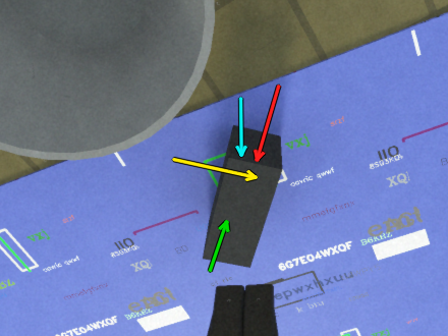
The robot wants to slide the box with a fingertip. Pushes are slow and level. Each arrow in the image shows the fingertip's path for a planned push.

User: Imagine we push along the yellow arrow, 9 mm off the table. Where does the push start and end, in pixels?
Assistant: From (173, 159) to (255, 177)

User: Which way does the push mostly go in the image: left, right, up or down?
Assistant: right

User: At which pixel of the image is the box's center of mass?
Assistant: (241, 197)

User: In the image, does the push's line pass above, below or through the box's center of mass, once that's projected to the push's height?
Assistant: Above it

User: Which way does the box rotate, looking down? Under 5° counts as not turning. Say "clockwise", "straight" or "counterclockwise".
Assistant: clockwise
